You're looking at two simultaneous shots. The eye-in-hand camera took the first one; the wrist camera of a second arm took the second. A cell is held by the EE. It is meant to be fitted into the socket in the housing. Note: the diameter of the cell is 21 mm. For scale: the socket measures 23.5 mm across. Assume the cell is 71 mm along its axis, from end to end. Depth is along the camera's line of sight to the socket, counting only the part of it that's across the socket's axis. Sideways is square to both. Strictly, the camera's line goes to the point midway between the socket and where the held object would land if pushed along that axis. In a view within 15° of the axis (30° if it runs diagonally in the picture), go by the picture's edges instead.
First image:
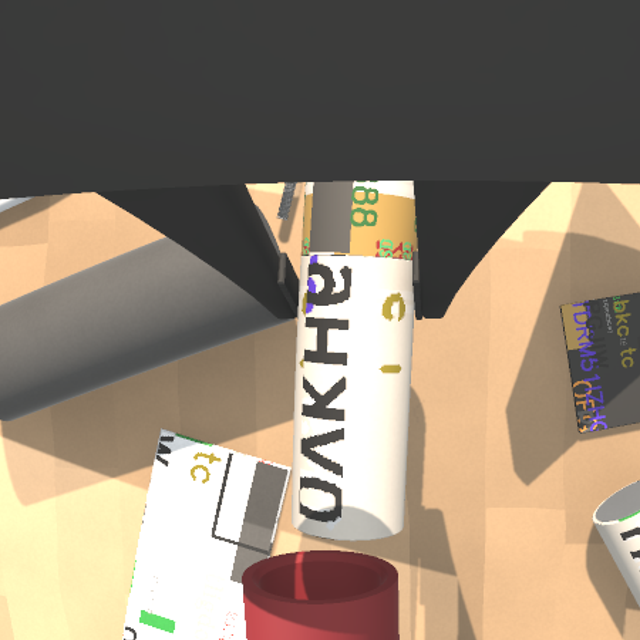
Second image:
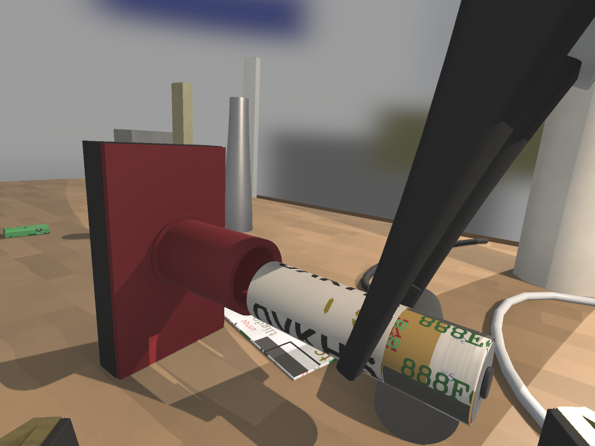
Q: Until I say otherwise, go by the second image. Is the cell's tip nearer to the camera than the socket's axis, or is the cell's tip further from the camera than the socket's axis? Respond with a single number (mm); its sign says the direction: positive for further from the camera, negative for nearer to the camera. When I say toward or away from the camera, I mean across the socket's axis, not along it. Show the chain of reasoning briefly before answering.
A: The second image: tip at (267, 289), socket at (257, 277)
The first image: tip at (347, 525), socket at (319, 574)
Let g be the gap along the axis, d the offset away from the second image's camera, and s the offset downward in the second image
s ≈ 2.9 mm
In the second image it looks 4.9 mm out along the axis: 0.78 g + 0.62 d - 0.01 s = 4.9
In the first image it looks 5.5 mm across the axis (right is positive): -0.79 d + 0.62 s = 5.5
Solving: g = 10.0 mm, d = -4.7 mm
Answer: -4.7
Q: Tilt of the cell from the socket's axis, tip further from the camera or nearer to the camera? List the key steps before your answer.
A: If it were straight, the cell would be seen about 54° from end-on
It's seen about 51° from end-on
Its tail end leans 54 - 51 = 3° nearer to the camera, so its tip points further from the camera
Answer: further
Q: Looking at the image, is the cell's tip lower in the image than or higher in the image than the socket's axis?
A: lower
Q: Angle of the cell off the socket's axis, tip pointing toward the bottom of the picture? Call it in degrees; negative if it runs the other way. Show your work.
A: Tip at (267, 289)
50 mm back along its center line: (402, 346)
If it were straight, that would be at (406, 341)
The difference has a component of 6.0 px toward the bottom of the picture
At about 3.79 px/mm, that's 6.0 / 3.79 = 1.6 mm
Its tail end leans asin(1.6 / 50) = 2° that way, so its tip points toward the top of the picture
Answer: -2
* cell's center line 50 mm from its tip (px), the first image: (359, 254)
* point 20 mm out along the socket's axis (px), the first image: (316, 473)
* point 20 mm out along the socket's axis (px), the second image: (299, 292)
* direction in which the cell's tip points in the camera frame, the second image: [-0.77, -0.19, 0.60]
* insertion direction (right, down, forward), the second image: [-0.81, -0.17, 0.56]
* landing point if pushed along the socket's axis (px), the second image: (247, 282)
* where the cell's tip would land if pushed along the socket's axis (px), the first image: (349, 575)
